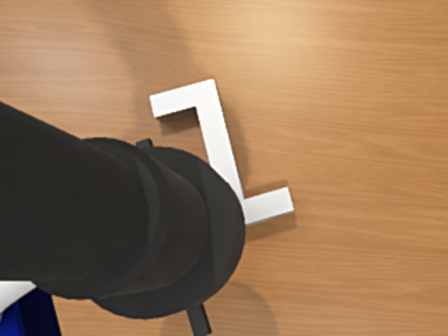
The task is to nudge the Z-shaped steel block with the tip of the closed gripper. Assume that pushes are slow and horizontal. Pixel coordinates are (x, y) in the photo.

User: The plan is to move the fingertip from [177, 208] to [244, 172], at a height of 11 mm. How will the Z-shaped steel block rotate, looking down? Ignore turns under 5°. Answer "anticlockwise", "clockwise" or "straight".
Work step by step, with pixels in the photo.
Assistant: In the photo, it goes mostly right.
The center of mass is at [221, 154].
The push's line passes below the center of mass.
Pushing right, below the center of mass, turns it counterclockwise.
Answer: anticlockwise
